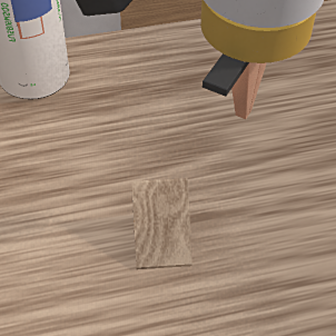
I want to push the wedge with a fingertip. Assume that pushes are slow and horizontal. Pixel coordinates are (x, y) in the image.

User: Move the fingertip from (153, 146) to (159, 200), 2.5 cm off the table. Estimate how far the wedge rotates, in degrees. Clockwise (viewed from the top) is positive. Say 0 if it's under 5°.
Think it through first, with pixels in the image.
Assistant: In the image, it goes mostly down.
The center of mass is at (161, 220). Projected to the push's height, it's at (161, 213).
The push's line passes through the center of mass.
Pushing down, through the center of mass, slides it with almost no turn.
Answer: 0
